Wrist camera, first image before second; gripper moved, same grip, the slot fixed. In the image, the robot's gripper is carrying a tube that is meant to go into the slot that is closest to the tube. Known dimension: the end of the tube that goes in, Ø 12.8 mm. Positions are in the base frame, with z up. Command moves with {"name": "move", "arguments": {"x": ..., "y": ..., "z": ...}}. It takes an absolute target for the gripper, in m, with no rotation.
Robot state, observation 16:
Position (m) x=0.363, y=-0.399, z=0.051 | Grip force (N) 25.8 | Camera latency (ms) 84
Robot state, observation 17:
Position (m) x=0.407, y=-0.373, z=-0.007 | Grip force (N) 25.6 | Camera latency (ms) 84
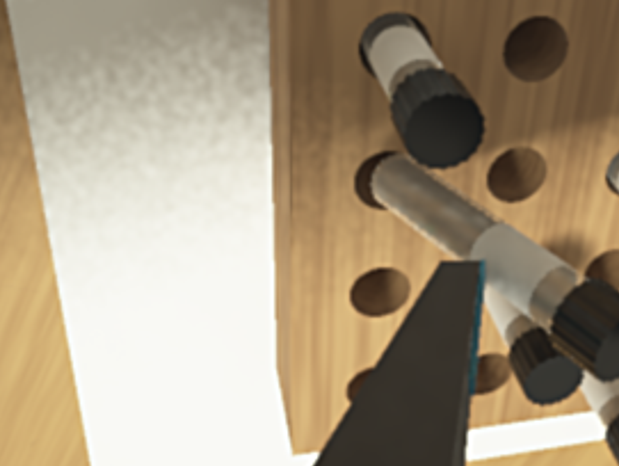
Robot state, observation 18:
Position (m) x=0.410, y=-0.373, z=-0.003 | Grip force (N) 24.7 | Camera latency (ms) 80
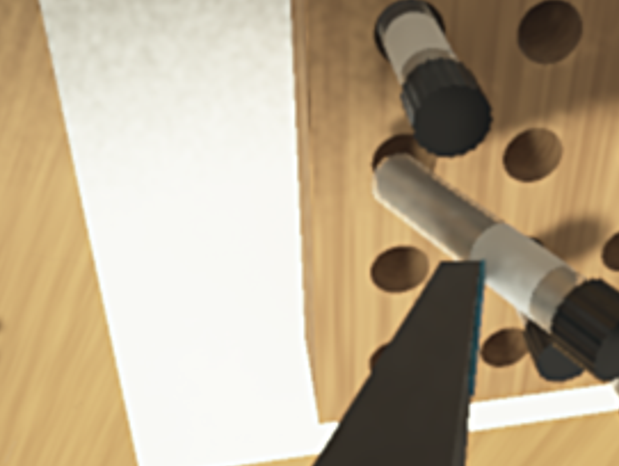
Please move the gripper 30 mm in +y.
{"name": "move", "arguments": {"x": 0.410, "y": -0.343, "z": -0.003}}
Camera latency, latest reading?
80 ms
